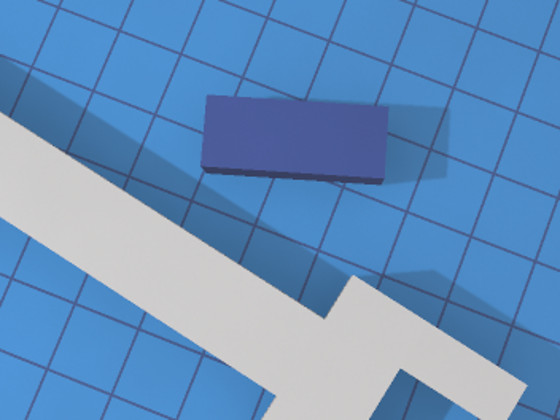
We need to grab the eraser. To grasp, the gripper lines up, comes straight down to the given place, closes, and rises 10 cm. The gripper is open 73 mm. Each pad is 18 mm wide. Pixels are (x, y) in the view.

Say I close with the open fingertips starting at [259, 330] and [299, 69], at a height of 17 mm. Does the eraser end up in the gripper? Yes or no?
No
